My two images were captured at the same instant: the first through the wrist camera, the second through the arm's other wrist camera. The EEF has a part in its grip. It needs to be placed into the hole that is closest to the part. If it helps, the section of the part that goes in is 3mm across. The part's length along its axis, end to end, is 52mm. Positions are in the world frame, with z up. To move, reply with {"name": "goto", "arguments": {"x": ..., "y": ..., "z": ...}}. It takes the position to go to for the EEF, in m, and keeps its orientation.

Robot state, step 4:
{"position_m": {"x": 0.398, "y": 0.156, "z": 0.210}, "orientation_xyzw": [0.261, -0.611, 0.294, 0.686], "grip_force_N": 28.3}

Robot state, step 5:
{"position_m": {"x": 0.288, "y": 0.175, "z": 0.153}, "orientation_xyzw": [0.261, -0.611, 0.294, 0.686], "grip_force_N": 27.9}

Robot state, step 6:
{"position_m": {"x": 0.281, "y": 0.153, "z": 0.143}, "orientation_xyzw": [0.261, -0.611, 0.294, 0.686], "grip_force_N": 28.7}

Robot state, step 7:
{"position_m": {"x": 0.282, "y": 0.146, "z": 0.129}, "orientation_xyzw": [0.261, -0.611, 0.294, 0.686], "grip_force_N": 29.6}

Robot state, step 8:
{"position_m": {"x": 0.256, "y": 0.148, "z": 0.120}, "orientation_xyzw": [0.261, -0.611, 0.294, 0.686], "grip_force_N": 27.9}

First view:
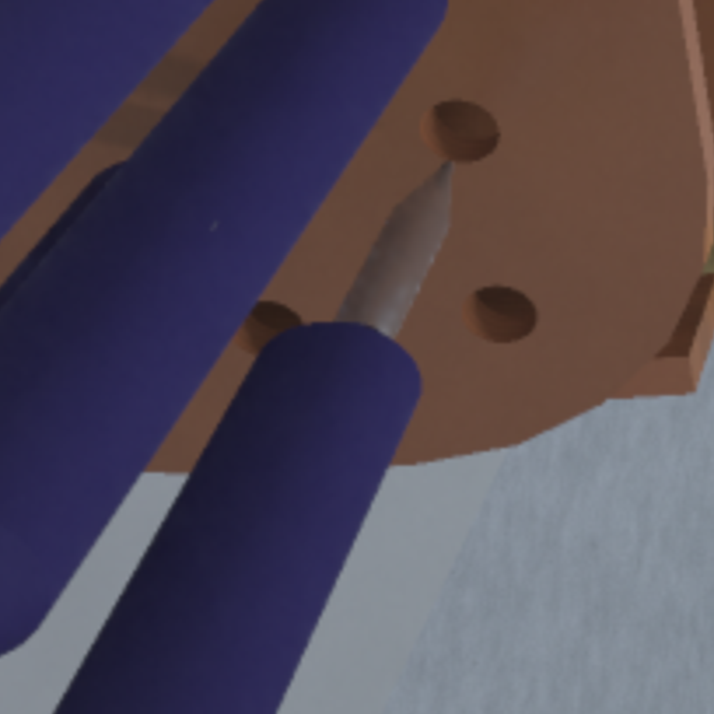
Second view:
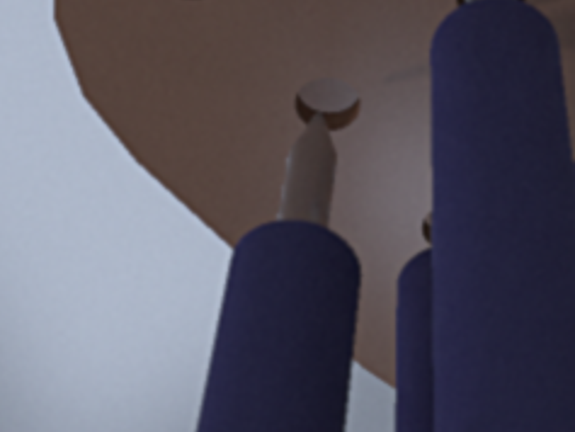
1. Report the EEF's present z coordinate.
0.120

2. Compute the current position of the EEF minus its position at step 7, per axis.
{"x": -0.026, "y": 0.002, "z": -0.009}
